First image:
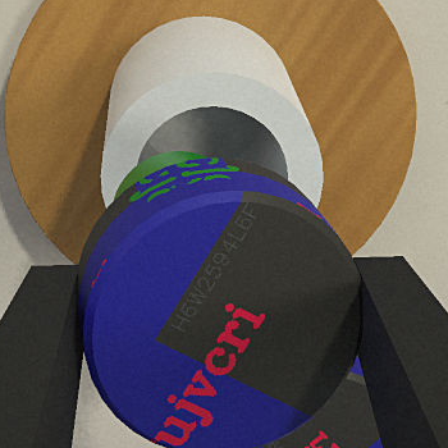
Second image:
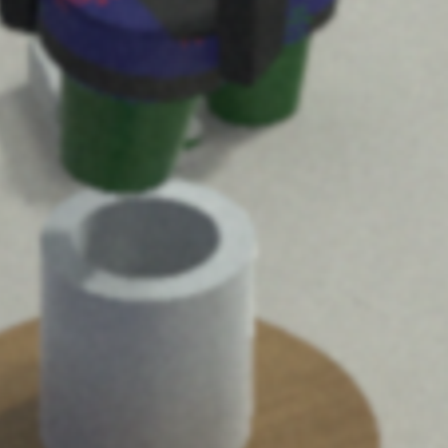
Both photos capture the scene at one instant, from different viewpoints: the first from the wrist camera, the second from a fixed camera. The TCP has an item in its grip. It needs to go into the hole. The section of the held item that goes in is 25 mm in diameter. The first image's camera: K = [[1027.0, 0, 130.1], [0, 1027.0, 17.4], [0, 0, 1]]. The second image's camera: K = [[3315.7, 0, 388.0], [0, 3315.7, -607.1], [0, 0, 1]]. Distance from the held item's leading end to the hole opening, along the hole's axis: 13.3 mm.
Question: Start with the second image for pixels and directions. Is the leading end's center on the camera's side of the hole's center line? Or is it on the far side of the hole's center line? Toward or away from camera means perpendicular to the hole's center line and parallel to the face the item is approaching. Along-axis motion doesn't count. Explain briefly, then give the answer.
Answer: The second image: leading end at (116, 160), hole at (147, 237)
The first image: leading end at (175, 212), hole at (211, 178)
Let g be the gap along the axis, d the offset away from the second image's camera, and s the offset to the right in the second image
s ≈ -5.6 mm
In the second image it looks 12.8 mm out along the axis: 0.84 g + 0.55 d = 12.8
In the first image it looks 4.4 mm out along the axis: 0.39 g - 0.86 d - 0.33 s = 4.4
Solving: g = 13.2 mm, d = 3.0 mm
Answer: Far side
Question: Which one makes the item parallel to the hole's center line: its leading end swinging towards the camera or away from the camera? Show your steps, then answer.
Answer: If it were straight, the item would be seen about 58° from end-on
It's seen about 56° from end-on
Its rear end leans 58 - 56 = 2° towards the camera, so its leading end points away from the camera
Answer: Towards
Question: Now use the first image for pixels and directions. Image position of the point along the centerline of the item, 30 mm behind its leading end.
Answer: (216, 304)
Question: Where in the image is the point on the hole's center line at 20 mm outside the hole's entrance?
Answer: (219, 231)
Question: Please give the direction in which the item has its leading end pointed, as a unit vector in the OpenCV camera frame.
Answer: [-0.13, -0.20, 0.97]
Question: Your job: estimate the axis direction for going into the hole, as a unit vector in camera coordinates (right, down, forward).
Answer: [0.02, -0.24, 0.97]
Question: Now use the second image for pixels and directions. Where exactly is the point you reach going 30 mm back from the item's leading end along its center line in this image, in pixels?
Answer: (143, 12)
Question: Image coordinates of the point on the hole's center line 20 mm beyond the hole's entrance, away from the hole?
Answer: (148, 136)
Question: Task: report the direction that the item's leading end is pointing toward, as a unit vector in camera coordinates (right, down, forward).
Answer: [-0.19, 0.92, 0.35]
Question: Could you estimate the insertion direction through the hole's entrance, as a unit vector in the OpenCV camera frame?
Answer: [-0.03, 0.95, 0.33]
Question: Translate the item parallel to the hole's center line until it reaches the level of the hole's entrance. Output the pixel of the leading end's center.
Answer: (115, 227)
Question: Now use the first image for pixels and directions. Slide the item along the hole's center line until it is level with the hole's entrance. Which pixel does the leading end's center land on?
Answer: (173, 178)
